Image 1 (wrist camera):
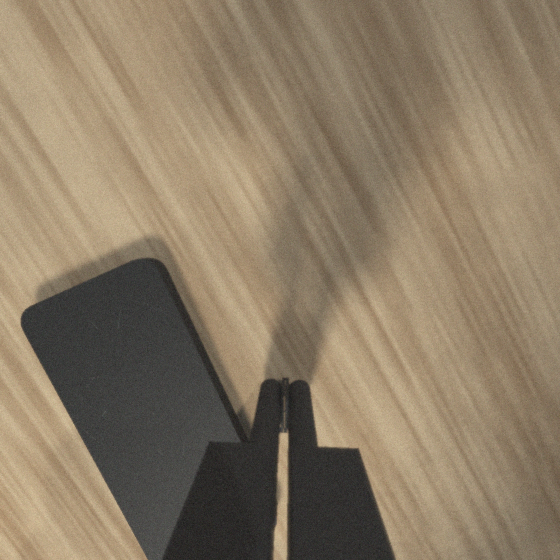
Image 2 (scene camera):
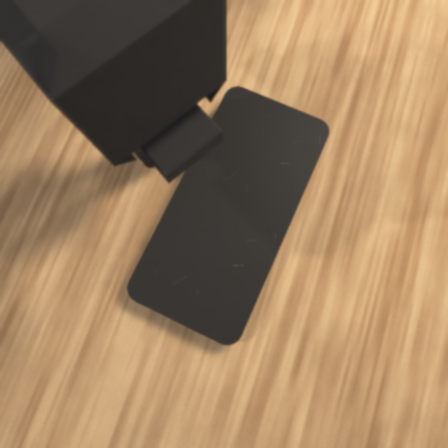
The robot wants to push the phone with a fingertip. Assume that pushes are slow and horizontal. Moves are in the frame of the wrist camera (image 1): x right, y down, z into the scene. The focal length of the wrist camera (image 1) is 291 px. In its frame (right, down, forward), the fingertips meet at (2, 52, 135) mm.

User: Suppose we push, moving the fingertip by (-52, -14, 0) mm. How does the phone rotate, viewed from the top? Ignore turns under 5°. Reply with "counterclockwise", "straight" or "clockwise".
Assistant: counterclockwise

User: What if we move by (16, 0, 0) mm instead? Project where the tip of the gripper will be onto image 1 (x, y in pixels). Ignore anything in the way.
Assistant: (320, 391)

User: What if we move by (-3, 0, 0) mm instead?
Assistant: (277, 391)

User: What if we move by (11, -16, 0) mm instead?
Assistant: (308, 356)

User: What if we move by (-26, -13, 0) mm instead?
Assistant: (228, 365)
